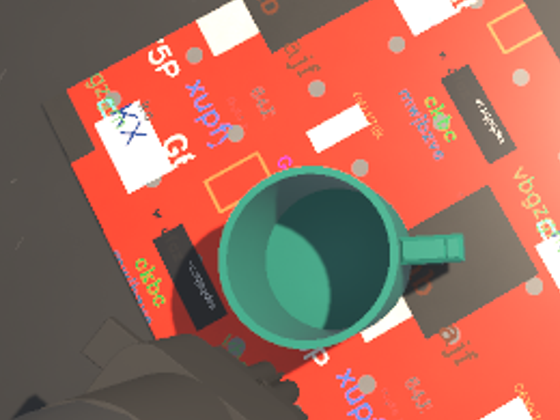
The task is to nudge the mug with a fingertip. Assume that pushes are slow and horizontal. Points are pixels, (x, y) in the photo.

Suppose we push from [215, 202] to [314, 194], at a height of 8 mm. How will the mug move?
It slides, and turns clockwise by about 30° (seen from above).
